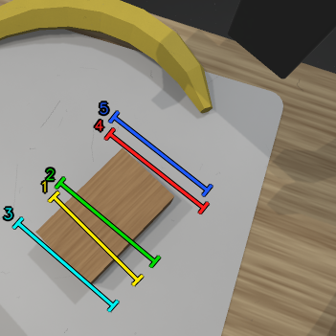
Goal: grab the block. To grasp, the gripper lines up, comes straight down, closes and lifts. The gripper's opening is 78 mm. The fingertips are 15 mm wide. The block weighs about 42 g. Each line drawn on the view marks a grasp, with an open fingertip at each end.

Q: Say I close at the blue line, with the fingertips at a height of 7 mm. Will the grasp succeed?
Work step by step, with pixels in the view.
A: Open fingertips: (113, 117) and (207, 190)
Way in: clear.
Between the pads: nothing. They close 9 mm to the side of it.
Answer: No.
